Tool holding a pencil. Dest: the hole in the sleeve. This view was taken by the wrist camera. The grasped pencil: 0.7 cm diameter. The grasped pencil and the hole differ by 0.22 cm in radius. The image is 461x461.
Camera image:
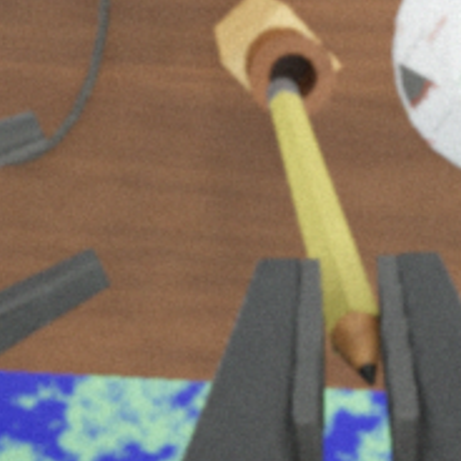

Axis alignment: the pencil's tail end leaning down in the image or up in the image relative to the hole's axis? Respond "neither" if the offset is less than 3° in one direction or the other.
down
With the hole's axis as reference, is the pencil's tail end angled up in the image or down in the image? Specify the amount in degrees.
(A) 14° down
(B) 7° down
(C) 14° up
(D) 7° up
B
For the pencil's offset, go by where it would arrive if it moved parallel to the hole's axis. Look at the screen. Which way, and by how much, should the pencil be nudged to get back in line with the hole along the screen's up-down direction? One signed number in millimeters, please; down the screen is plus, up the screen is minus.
-1.8 mm
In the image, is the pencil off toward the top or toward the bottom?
Bottom
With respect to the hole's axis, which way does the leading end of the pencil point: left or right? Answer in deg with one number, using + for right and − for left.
0
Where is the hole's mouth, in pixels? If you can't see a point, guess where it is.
(292, 77)
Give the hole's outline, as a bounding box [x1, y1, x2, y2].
[268, 53, 316, 101]
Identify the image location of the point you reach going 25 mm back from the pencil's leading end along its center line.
(291, 126)
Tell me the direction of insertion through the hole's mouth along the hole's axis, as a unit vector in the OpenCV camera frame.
[-0.14, -0.15, 0.98]
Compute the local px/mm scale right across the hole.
4.2
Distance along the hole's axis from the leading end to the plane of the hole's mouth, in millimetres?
Can't tell exactly from nearly end-on: probably 3 to 25 mm. A side view would settle it.
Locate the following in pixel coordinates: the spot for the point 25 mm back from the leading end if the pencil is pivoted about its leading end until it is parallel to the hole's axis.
(292, 110)
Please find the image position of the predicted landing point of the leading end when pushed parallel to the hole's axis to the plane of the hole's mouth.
(277, 85)
